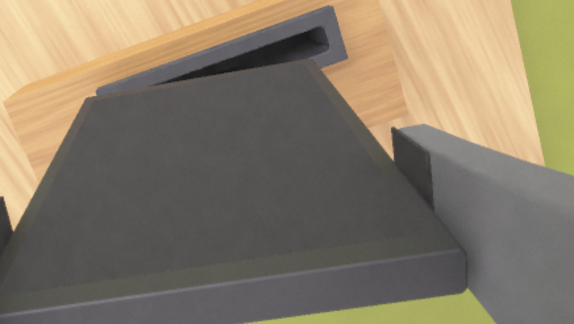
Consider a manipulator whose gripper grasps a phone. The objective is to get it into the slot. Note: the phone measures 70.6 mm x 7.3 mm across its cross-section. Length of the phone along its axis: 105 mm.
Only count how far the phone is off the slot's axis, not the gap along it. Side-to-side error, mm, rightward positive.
-7.6 mm
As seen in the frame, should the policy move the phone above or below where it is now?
Above
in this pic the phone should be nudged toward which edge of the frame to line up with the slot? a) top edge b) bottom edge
a
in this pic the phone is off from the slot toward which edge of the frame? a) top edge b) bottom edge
b
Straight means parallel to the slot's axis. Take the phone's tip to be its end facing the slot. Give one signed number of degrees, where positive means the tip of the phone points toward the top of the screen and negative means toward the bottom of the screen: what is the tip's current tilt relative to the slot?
5.7
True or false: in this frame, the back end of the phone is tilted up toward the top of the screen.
False
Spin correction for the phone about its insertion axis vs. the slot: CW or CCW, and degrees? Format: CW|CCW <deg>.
CCW 9.2
